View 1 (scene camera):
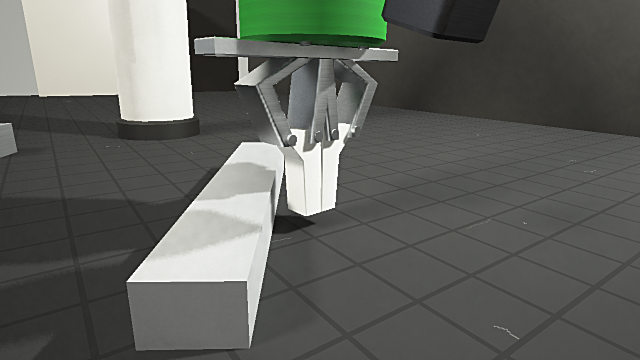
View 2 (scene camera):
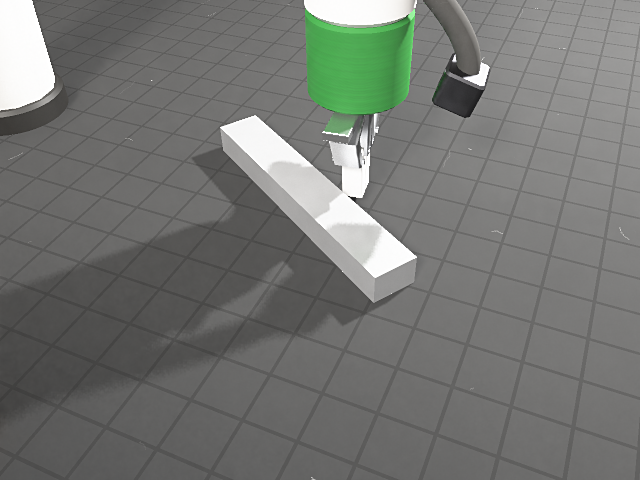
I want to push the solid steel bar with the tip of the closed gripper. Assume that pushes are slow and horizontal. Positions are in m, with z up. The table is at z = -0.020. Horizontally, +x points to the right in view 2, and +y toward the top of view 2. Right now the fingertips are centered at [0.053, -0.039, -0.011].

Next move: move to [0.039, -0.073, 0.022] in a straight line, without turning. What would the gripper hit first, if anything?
The solid steel bar
